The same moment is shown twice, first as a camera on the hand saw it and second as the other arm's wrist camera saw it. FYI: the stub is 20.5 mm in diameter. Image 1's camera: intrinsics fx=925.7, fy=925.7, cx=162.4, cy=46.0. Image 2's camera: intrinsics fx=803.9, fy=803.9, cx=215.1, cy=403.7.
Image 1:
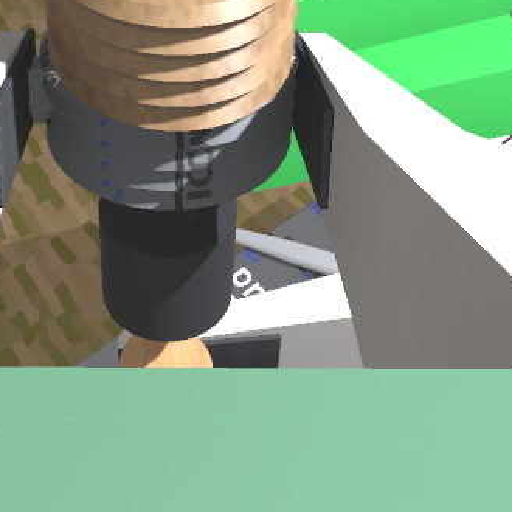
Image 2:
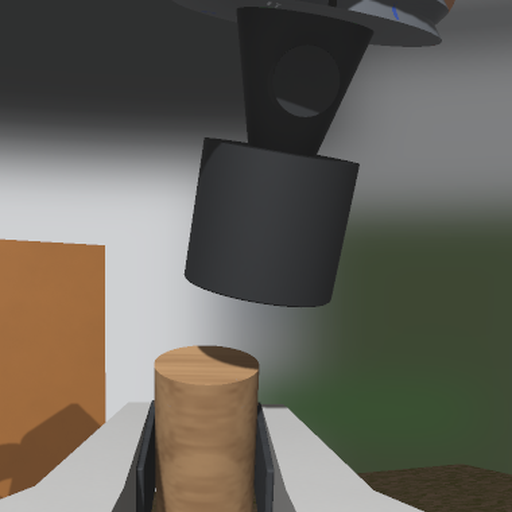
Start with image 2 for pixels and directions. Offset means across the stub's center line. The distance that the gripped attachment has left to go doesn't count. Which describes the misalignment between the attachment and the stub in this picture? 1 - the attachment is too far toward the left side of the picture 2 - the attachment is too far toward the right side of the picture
2

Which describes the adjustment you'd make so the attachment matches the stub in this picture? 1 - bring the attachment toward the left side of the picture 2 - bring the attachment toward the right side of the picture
1

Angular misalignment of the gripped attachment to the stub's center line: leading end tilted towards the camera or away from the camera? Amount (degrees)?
Towards, 5°

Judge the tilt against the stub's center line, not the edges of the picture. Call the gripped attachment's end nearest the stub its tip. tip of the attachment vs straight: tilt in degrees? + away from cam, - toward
-5°

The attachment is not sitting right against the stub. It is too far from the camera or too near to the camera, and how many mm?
Too far from the camera, by 1 mm.

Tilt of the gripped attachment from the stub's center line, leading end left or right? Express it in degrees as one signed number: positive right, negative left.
-8
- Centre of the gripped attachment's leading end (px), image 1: (167, 289)
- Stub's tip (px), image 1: (166, 365)
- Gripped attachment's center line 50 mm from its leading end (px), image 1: (168, 106)
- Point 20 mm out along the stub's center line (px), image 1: (176, 315)
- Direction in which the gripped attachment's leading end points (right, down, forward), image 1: [0.00, 0.83, 0.56]
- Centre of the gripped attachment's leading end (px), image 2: (257, 287)
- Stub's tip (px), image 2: (206, 364)
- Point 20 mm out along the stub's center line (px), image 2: (208, 263)
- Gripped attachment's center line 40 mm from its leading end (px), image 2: (298, 58)
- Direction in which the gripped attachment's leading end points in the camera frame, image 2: [-0.16, 0.93, 0.34]
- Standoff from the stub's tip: 15 mm
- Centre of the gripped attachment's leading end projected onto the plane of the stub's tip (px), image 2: (254, 363)
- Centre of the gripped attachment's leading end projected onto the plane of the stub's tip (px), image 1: (160, 327)
